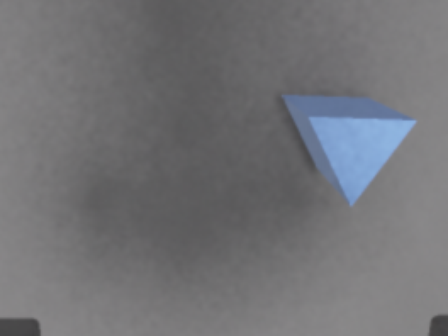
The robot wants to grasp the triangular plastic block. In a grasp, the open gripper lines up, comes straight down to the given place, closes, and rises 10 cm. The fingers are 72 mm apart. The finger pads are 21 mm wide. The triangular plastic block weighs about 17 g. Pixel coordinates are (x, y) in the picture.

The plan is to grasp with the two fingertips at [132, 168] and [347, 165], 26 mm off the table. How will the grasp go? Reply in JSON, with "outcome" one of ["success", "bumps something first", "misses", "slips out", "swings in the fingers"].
{"outcome": "bumps something first"}
